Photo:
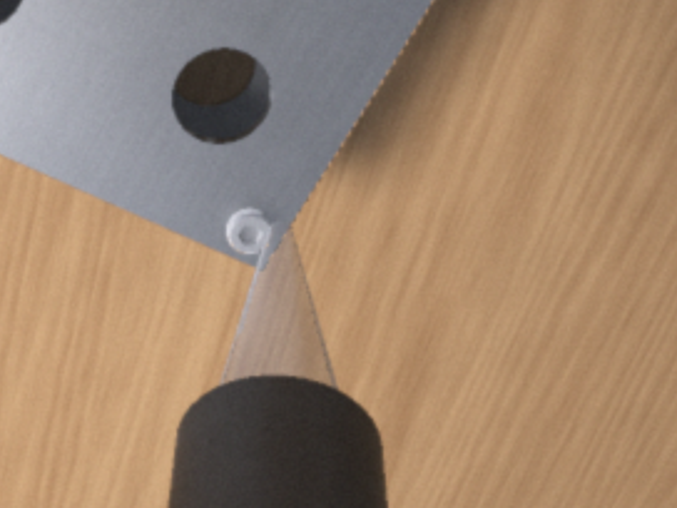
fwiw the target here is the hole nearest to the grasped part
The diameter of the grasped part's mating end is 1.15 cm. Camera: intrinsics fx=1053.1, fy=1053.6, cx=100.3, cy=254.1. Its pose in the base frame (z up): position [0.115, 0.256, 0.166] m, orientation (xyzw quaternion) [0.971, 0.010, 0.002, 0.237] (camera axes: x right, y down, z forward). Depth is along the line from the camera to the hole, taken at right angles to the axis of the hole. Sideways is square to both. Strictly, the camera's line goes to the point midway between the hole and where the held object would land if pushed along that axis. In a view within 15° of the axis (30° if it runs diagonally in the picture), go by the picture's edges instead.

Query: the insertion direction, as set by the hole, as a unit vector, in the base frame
[0.00, 0.00, -1.00]

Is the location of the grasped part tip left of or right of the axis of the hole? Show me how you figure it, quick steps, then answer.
Tip at (280,229), hole at (221,97)
Gap along the axis ≈ 41.9 mm
Pushed straight in, it lands at (233,94)
Its miss has a component of 12.4 px right
Scale that way ≈ 7.45 px/mm
Offset = 12.4 / 7.45 = 1.7 mm
Answer: Right

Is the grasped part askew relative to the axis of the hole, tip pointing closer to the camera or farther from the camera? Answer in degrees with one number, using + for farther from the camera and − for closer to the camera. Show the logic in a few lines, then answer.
Tip at (280,229)
30 mm back along its center line: (277,452)
If it were straight, that would be at (341,404)
The difference has a component of 34.6 px farther from the camera
At about 10.49 px/mm, that's 34.6 / 10.49 = 3.3 mm
Its tail end leans asin(3.3 / 30) = 6° that way, so its tip points closer to the camera
Answer: -6

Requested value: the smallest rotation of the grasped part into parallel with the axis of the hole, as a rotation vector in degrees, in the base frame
[-10, 8, 0]

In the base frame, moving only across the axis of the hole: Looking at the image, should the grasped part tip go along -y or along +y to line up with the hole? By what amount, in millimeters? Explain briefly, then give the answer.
Move right ≈ -1.7 mm, along [0.93, 0.37, 0.00]
Move farther from the camera ≈ -0.2 mm, along [0.37, -0.93, 0.00]
y: -1.7 × 0.37 + -0.2 × -0.93 = -0.4 mm
Answer: 0.4 mm -y

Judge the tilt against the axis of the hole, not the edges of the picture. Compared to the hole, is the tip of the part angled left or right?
Right.

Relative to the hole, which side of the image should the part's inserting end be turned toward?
Left
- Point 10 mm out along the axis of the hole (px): (229,122)
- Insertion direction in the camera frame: [0.00, -0.46, 0.89]
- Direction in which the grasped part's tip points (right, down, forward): [0.14, -0.60, 0.79]
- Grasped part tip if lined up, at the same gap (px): (264,233)
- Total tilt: 13°
